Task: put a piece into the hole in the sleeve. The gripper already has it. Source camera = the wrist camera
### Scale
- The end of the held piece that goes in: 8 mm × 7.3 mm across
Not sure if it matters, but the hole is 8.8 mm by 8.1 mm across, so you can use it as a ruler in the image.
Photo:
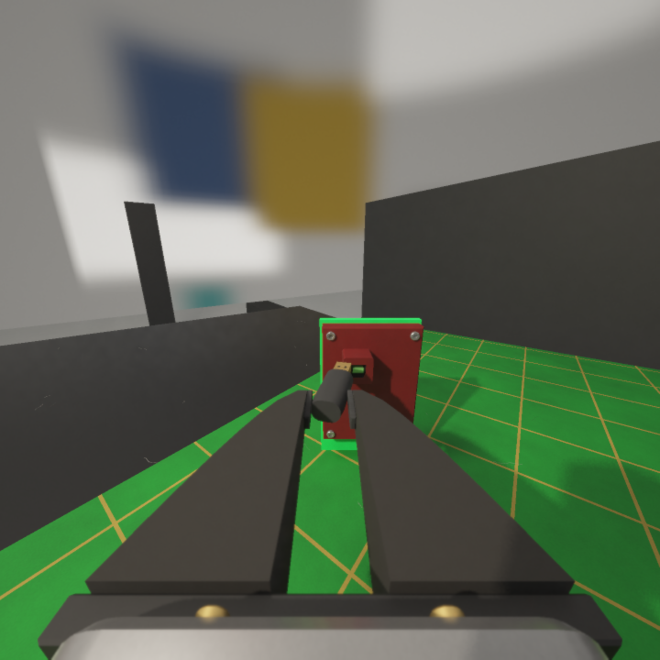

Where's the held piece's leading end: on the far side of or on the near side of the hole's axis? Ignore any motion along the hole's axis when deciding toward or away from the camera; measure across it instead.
Near side
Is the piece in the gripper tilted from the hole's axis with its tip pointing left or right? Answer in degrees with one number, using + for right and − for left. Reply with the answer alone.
+14
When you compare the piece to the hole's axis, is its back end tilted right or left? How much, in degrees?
14° left
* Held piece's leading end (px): x=344, y=368
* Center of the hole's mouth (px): x=358, y=371
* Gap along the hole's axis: 6.6 mm
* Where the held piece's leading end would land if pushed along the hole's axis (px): x=343, y=363
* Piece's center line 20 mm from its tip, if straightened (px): x=346, y=386
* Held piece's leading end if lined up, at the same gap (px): x=359, y=376
